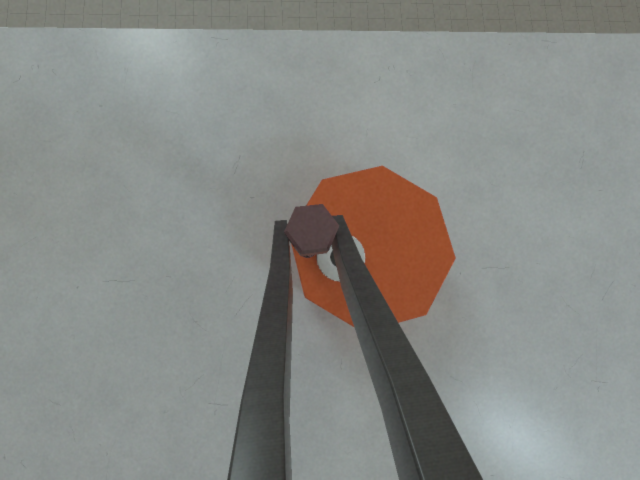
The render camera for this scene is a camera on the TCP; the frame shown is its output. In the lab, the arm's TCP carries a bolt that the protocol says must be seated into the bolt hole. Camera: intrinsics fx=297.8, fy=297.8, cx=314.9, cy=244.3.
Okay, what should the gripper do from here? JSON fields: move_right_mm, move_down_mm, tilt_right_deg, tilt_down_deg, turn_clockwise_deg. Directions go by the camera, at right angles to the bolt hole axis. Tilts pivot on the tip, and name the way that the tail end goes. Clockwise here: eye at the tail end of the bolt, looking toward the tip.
{"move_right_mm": 20.6, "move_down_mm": 4.9, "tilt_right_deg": 0, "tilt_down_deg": 0, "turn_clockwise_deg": 0}
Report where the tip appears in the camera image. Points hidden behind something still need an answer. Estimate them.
[307, 248]
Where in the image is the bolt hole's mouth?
[341, 256]
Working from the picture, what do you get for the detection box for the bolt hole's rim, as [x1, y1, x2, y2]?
[330, 246, 352, 267]
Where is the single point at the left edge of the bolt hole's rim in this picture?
[330, 256]
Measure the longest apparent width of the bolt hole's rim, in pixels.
22 px
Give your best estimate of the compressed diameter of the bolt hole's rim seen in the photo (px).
21 px
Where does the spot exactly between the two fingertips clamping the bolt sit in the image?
[309, 231]
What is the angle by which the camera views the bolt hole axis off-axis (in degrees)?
9 degrees
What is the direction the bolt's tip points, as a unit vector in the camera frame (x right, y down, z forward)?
[-0.05, 0.13, 0.99]
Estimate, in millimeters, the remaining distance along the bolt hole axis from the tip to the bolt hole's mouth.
Hard to tell when looking along the axis: roughly 0 to 14 mm. A side view would settle it.
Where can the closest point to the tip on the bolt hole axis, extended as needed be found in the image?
[341, 256]
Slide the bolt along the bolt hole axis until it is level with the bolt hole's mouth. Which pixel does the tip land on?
[307, 248]
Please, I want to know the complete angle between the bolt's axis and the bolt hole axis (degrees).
0 degrees
